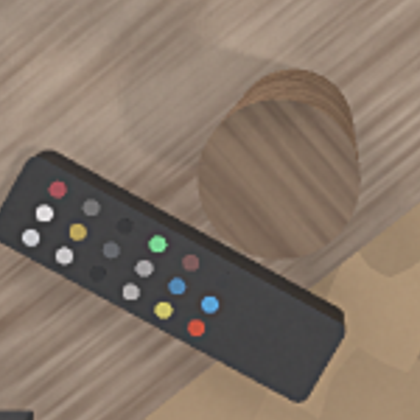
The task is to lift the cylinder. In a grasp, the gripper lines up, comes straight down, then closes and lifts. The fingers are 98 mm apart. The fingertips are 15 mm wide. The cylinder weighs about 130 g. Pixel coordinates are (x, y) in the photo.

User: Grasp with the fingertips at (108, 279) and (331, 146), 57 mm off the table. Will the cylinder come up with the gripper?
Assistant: No
